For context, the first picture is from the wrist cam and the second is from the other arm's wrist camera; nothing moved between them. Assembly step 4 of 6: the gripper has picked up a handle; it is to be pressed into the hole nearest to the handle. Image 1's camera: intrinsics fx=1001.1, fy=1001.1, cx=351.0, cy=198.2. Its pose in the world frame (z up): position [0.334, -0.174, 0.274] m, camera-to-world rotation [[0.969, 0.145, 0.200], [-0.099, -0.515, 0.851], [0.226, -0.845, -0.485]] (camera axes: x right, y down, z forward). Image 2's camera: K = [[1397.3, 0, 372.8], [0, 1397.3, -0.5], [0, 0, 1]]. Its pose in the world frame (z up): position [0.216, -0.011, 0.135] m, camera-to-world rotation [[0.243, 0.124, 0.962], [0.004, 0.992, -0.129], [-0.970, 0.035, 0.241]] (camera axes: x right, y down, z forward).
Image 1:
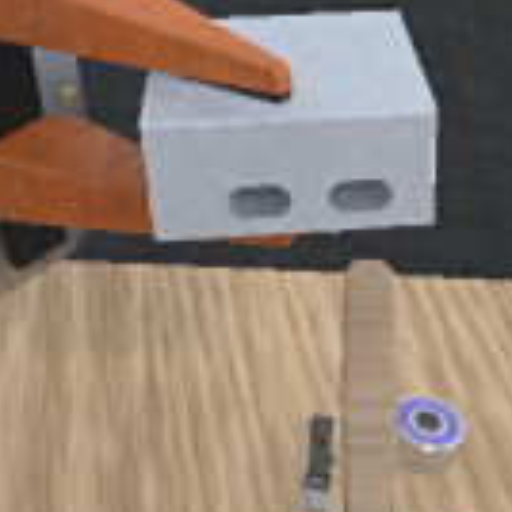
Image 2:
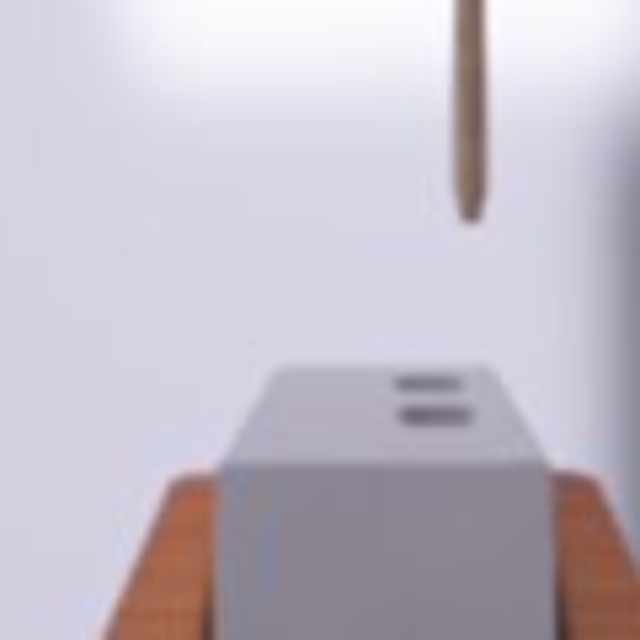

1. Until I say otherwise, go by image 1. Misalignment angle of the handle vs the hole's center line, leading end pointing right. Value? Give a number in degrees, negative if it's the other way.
6

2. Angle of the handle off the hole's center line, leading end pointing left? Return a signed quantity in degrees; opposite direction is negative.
-6

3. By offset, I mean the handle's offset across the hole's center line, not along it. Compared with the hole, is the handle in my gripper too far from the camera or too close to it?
It's too far from the camera.

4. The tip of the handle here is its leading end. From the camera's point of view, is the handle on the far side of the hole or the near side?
The far side
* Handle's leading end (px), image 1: (369, 264)
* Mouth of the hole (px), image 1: (360, 196)
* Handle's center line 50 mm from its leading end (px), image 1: (369, 443)
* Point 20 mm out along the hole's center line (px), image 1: (371, 247)
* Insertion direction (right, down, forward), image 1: [-0.10, -0.51, 0.85]
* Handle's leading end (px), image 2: (469, 220)
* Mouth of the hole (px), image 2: (429, 383)
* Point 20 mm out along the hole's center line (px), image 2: (428, 210)
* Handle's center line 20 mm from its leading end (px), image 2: (469, 50)
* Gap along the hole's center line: 0.0188 m
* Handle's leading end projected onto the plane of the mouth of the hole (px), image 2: (471, 384)
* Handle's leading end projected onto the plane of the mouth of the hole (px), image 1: (359, 215)
